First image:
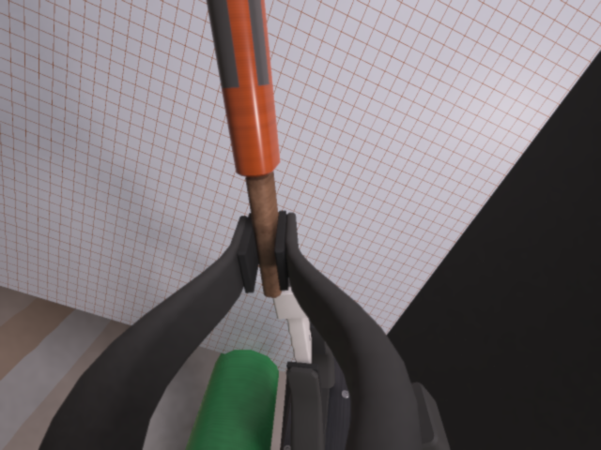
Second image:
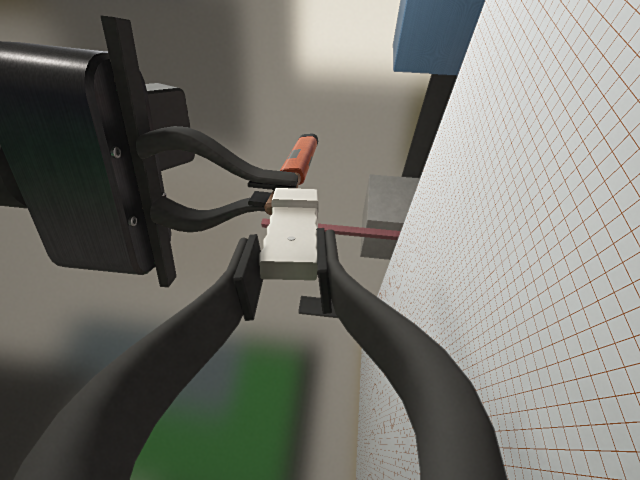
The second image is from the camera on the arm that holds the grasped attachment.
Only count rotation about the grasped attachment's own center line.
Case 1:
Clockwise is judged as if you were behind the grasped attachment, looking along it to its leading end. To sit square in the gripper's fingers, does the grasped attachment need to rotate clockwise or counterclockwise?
counterclockwise
